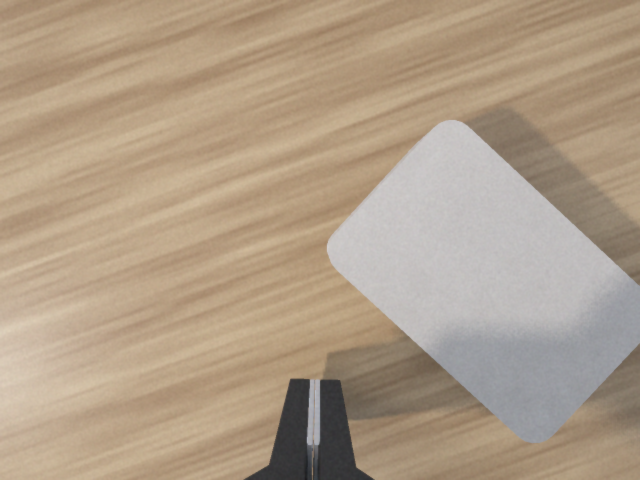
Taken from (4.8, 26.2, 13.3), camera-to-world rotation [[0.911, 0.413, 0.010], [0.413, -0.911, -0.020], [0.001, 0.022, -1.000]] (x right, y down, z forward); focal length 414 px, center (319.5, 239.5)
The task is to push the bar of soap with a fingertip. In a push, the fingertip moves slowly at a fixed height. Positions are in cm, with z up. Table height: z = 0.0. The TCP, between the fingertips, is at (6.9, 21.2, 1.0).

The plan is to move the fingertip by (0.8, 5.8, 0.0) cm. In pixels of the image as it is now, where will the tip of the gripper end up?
(418, 246)

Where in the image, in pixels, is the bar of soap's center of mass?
(476, 278)

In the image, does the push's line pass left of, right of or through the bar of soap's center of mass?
Left of it

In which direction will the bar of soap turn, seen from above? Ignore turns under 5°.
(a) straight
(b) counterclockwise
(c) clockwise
c

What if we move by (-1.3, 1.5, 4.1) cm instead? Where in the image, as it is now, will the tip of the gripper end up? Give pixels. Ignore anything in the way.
(284, 405)

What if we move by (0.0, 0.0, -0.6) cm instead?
(314, 401)
